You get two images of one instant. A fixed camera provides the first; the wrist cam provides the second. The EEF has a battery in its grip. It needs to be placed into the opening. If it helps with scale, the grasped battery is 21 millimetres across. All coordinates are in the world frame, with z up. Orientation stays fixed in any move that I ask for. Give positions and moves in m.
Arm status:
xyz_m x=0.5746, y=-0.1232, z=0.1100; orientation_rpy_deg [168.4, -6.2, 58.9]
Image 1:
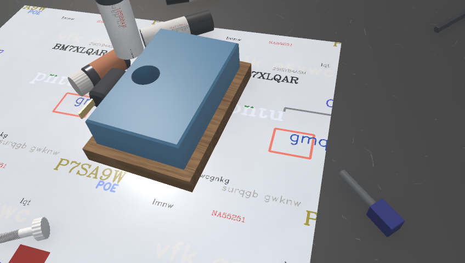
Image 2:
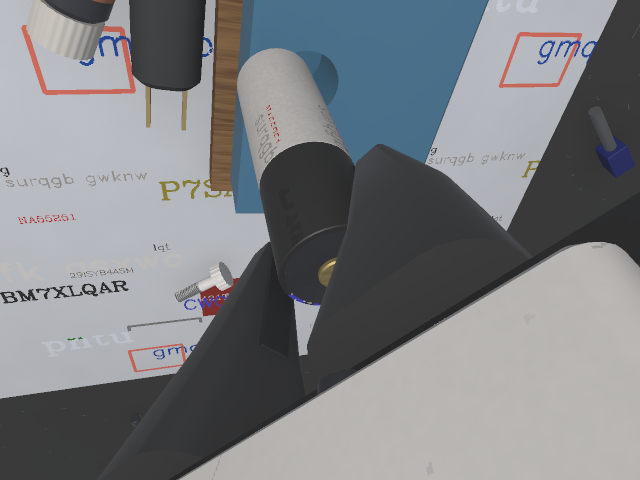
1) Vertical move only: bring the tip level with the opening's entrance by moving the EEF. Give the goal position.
x=0.5746, y=-0.1232, z=0.0946
